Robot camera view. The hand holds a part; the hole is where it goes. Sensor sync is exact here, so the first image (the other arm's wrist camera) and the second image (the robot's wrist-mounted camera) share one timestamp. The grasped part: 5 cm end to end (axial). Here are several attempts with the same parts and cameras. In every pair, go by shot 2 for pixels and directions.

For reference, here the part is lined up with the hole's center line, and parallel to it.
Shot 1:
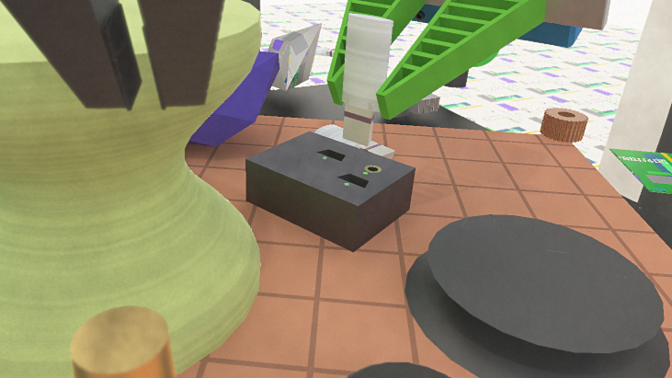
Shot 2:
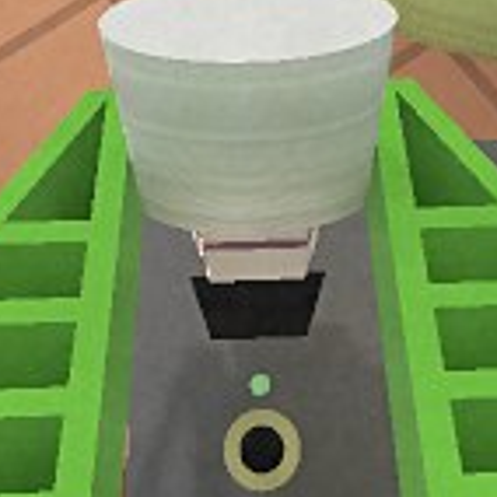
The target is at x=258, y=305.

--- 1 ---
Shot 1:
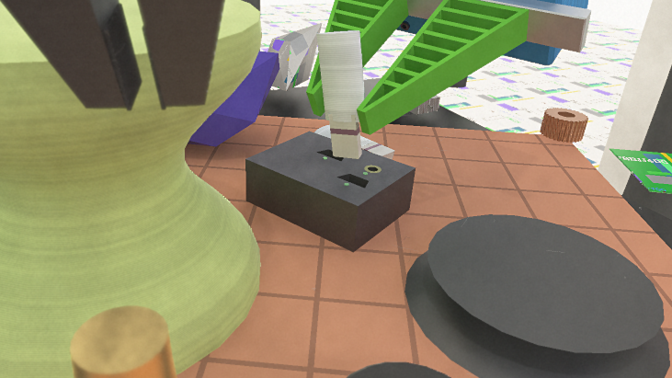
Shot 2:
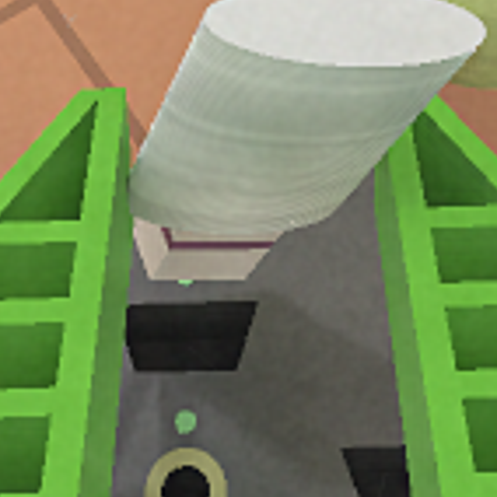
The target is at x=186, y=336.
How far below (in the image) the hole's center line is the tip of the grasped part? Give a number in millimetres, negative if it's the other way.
-4.6
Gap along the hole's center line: 12.6 mm

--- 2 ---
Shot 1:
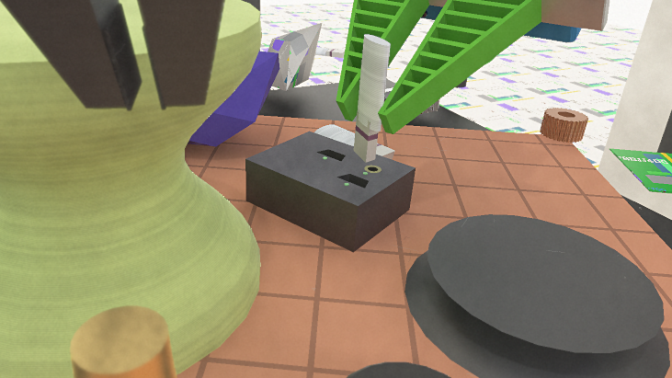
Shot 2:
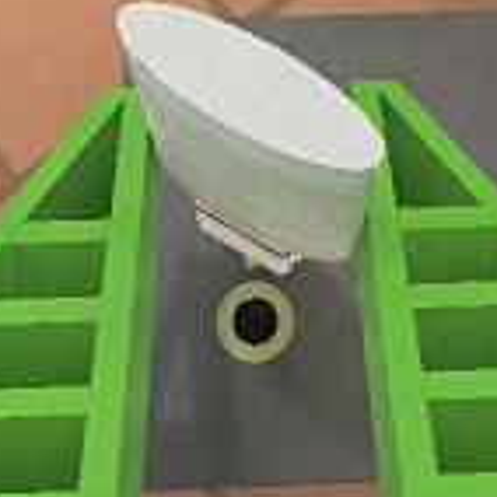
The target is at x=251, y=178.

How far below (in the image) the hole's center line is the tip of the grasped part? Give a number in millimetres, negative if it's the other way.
6.8
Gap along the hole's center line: 8.9 mm
